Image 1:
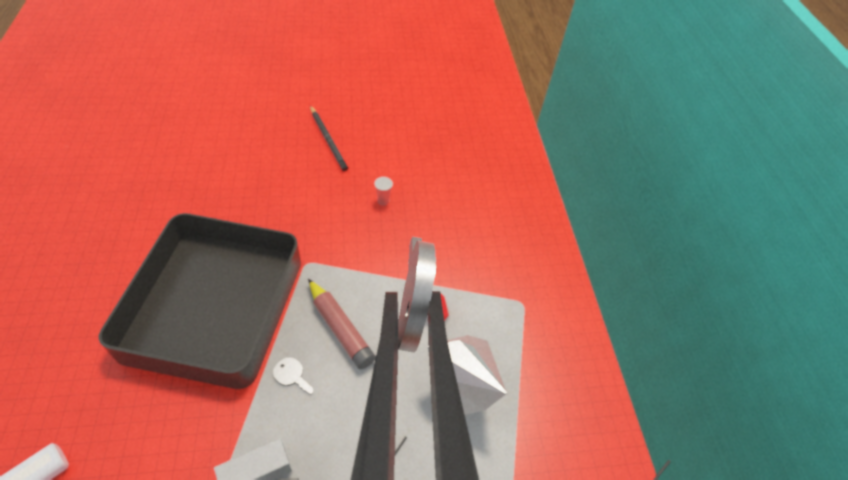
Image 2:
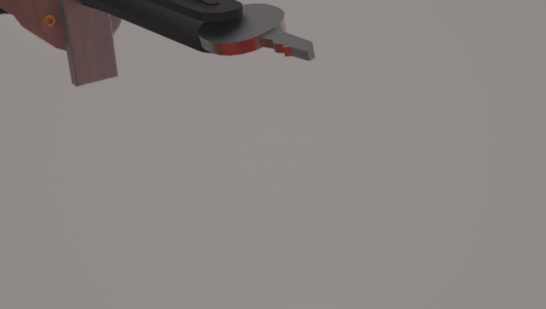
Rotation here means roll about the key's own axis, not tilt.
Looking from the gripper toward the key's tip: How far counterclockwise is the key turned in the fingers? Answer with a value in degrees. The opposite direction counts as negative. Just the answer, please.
-13

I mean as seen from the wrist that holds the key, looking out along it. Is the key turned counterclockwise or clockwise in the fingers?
clockwise
